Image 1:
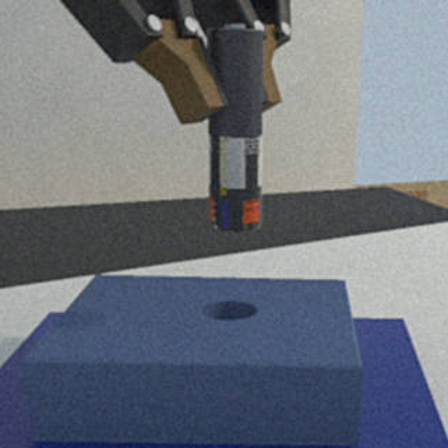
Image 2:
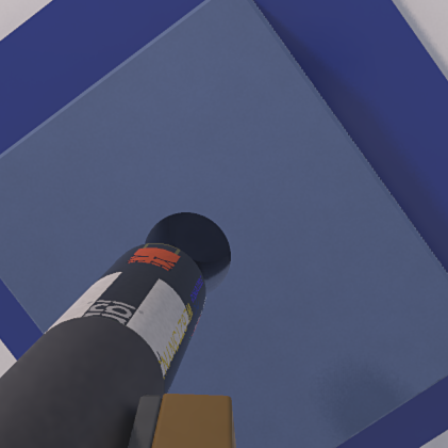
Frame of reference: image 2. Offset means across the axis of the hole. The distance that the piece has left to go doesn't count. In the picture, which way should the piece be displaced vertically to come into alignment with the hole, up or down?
Down

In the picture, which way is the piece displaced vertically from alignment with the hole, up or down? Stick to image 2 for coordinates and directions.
Up

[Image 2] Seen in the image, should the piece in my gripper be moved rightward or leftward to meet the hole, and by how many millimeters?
Leftward, 1 mm
